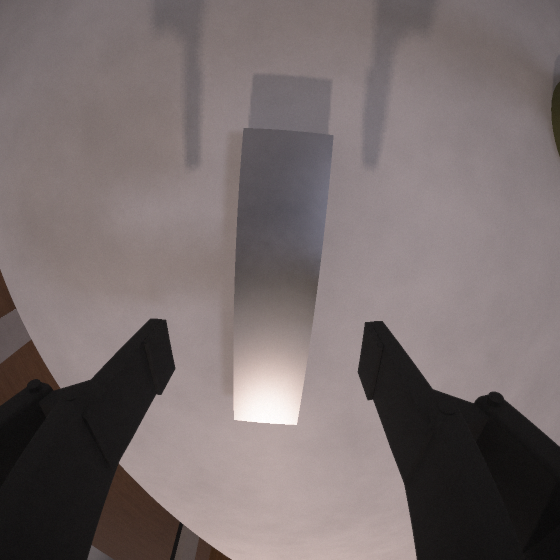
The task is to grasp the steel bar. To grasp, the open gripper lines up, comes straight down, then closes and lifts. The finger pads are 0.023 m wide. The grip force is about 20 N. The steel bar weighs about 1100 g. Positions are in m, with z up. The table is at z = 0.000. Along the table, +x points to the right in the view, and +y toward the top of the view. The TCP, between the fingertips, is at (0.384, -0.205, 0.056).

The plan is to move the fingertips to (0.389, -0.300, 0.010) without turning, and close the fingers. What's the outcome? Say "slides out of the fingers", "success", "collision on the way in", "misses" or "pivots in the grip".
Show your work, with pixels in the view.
Open fingertips: (225, 426) and (332, 428)
Their height above the table: 0.010 m
Way in: clear.
Between the pads: nothing. They close 0.006 m to the side of it.
Answer: misses

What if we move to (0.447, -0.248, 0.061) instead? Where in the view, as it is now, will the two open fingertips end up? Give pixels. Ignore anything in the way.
(323, 434) and (465, 416)
